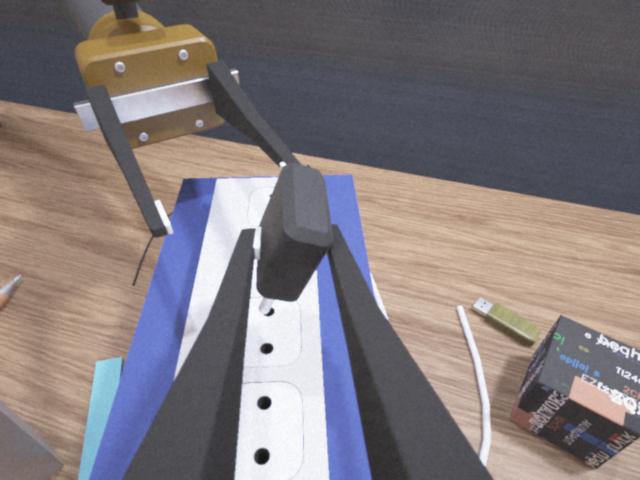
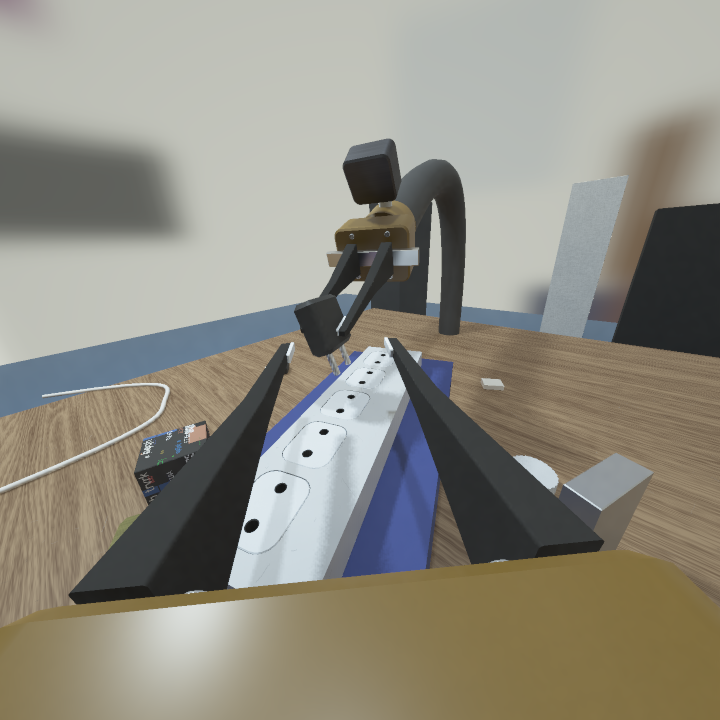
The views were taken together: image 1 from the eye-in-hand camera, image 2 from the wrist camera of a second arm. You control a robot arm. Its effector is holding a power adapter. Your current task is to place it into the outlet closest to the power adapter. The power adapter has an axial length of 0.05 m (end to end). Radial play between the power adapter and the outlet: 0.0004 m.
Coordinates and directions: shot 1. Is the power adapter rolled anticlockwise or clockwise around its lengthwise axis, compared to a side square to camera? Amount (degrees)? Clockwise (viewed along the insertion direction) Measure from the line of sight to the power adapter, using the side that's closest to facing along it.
20 deg anticlockwise

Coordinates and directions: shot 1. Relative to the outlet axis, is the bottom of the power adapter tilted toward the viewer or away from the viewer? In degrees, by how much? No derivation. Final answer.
5 deg away

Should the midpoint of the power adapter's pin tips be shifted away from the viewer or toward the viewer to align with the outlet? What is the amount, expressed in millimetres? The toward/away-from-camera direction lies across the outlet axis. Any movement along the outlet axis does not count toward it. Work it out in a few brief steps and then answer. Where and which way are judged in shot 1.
Shot 1: bottom at x=263, y=289, outlet at x=267, y=329
Shot 2: bottom at x=343, y=369, outlet at x=345, y=403
Let g be the gap along the axis, d the offset away from shot 1's camera, and s the offset to the right in shot 1
s ≈ 0.3 mm
In shot 1 it looks 15.4 mm out along the axis: 0.57 g + 0.82 d = 15.4
In shot 2 it looks 22.9 mm out along the axis: 0.84 g - 0.51 d + 0.16 s = 22.9
Solving: g = 27.1 mm, d = -0.1 mm
=> 0.1 mm away

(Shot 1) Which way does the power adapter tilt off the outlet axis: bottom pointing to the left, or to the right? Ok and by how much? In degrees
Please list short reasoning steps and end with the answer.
Bottom at x=263, y=289
30 mm back along its center line: x=288, y=238
If it were straight, that would be at x=255, y=232
The difference has a component of 31.6 px to the right
At about 2.95 px/mm, that's 31.6 / 2.95 = 10.7 mm
Its upper end leans asin(10.7 / 30) = 21° that way, so its bottom points to the left
=> 21 deg left

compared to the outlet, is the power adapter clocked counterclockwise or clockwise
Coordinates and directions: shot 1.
counterclockwise

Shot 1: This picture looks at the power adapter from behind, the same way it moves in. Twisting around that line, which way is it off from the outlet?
Counterclockwise.

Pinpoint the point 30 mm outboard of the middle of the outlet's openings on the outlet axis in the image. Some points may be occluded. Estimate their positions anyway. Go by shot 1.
x=261, y=284

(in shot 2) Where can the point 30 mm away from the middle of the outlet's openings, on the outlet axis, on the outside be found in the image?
x=343, y=365

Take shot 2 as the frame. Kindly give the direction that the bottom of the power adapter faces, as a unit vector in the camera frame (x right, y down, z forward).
[0.37, 0.91, 0.18]

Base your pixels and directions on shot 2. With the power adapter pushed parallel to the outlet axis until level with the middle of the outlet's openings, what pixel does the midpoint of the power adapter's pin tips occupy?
x=345, y=403

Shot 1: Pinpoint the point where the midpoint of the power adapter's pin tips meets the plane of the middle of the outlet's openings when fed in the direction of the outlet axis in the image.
x=268, y=329

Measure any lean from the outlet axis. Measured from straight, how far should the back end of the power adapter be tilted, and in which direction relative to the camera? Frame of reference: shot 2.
11°, toward the camera

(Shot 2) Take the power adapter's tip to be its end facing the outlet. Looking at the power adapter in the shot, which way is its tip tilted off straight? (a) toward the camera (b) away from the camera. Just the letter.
a
